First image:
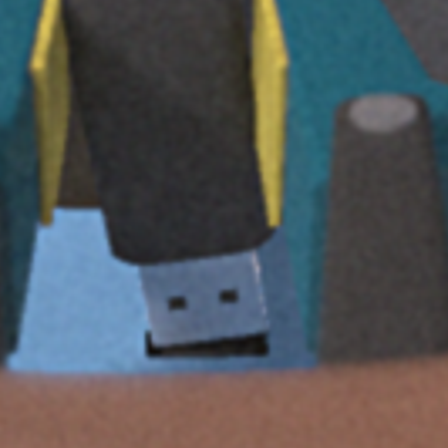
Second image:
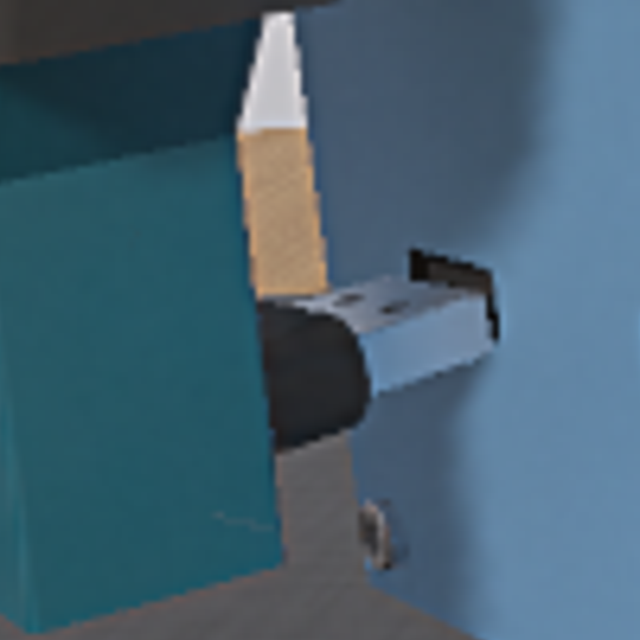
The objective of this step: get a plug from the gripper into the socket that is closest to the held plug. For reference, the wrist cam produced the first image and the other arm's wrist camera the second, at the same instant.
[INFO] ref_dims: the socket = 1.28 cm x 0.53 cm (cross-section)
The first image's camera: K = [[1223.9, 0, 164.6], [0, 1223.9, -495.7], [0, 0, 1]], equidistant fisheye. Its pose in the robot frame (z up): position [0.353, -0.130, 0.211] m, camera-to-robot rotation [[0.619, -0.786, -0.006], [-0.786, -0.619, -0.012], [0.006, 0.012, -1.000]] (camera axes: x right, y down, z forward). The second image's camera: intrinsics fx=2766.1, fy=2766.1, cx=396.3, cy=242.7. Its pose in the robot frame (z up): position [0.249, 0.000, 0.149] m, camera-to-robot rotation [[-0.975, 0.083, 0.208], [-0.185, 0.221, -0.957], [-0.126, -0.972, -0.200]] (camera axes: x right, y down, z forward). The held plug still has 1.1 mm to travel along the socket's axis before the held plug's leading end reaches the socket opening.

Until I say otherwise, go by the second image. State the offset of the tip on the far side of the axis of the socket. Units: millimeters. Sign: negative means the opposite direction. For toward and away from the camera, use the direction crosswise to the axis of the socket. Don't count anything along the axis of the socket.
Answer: 0.7

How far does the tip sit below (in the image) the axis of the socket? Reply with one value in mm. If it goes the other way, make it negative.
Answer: 1.1

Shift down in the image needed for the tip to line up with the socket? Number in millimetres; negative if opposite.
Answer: -1.1

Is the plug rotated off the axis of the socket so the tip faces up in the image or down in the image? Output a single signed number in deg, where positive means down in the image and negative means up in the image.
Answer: -4

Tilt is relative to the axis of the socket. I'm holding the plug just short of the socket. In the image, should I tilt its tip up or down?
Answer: Down

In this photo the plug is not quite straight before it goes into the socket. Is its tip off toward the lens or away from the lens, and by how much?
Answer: Away from the lens, 8°

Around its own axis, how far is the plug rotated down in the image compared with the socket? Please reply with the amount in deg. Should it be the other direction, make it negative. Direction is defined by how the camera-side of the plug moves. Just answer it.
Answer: 0

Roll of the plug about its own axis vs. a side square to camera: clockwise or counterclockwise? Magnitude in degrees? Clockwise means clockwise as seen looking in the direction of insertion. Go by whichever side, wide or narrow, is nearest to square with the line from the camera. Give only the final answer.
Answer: clockwise, 17 degrees

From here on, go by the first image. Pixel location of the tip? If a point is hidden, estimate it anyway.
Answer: [210, 328]

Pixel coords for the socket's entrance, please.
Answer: [207, 343]

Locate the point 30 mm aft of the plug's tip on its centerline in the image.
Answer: [165, 91]

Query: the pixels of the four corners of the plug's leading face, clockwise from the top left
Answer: [153, 323], [265, 308], [268, 332], [153, 347]

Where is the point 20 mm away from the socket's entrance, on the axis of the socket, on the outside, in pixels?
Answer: [208, 193]

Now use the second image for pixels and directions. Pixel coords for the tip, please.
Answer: [439, 313]

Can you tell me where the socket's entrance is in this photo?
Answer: [453, 293]

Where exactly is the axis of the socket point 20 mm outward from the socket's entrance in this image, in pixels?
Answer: [197, 355]

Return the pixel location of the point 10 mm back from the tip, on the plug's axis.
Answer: [326, 351]

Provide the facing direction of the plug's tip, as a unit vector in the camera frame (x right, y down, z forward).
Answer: [0.79, -0.25, 0.55]

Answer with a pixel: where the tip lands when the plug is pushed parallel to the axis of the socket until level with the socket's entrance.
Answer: [452, 310]

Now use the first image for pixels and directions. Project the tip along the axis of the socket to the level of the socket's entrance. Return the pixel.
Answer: [210, 335]

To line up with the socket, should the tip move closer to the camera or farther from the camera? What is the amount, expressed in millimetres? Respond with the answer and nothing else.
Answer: closer, 1.3 mm

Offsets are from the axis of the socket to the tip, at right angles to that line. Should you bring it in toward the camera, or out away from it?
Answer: In toward the camera
